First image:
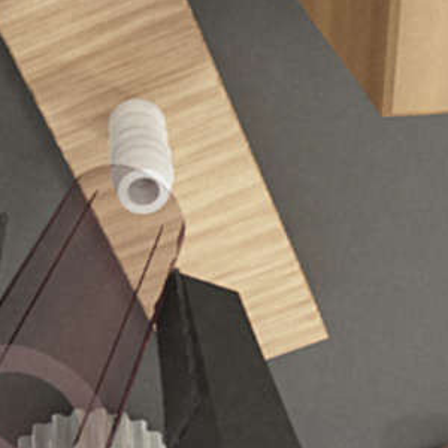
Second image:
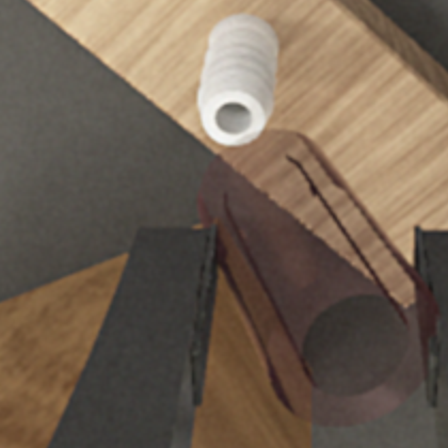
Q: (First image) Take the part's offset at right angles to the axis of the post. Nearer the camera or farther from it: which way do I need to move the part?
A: Farther from it.
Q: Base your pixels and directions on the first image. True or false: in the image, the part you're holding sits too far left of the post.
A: True
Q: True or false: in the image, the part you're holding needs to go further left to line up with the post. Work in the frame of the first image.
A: False
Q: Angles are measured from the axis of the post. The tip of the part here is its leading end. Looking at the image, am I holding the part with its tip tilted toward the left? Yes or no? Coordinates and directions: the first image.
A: No
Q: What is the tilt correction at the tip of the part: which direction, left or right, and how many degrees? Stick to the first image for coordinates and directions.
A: Left, 19.0°
